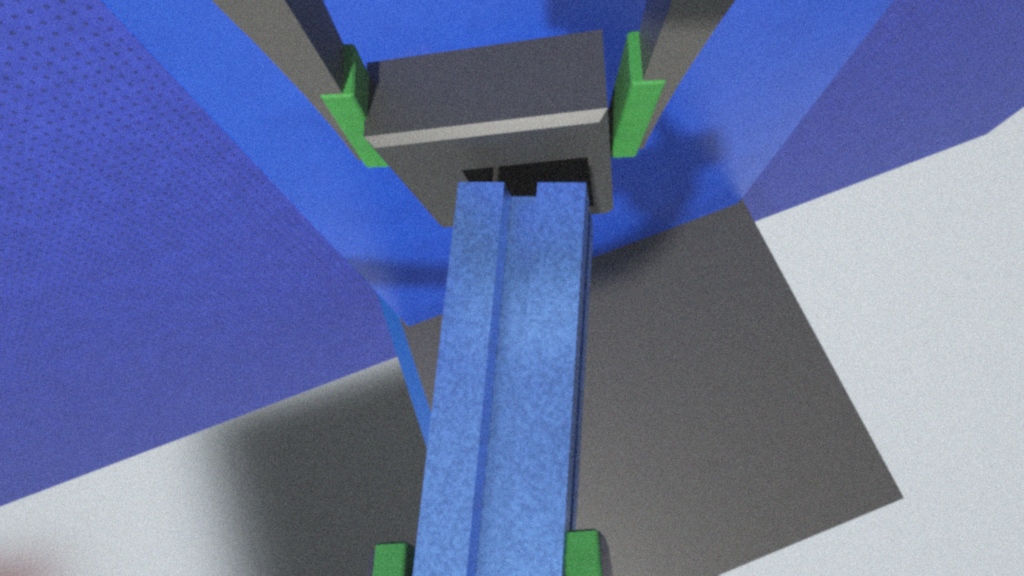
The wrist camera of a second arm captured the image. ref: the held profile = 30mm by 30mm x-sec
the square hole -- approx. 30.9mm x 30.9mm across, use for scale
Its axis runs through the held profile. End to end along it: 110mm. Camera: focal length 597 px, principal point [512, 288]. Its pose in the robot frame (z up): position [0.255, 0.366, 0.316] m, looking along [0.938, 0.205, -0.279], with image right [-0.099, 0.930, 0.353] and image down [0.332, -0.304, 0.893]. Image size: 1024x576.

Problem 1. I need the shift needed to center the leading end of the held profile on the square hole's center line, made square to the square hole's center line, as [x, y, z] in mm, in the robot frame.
[5.4, 1.5, 0.1]
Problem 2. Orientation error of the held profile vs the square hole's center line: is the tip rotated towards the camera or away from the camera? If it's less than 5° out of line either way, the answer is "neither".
neither
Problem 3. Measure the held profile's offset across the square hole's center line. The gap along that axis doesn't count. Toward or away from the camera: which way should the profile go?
Away from the camera
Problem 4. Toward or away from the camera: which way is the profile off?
Toward the camera
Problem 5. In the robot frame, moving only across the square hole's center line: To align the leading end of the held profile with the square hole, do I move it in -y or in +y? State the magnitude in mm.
2 mm +y
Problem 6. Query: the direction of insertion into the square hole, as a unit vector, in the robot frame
[-0.08, 0.32, -0.94]
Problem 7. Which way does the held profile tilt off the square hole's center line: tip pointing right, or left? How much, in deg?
6° right
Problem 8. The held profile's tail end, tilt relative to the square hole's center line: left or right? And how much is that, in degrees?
6° left
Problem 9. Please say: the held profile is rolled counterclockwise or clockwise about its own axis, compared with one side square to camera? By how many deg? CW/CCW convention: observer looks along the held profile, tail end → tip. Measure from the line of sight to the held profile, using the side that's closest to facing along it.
11° counterclockwise
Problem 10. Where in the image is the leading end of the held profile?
[531, 206]
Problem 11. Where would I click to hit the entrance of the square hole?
[532, 189]
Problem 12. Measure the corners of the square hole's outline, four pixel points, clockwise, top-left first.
[461, 170], [587, 157], [594, 205], [489, 215]
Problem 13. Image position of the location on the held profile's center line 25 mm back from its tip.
[522, 302]
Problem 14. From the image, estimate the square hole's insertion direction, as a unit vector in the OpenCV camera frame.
[-0.02, -0.97, 0.25]
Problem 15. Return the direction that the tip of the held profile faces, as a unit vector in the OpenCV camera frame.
[0.09, -0.97, 0.23]
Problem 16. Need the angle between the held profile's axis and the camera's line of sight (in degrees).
69
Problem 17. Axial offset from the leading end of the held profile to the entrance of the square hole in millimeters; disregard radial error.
7 mm
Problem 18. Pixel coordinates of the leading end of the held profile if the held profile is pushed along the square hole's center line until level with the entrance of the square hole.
[530, 180]
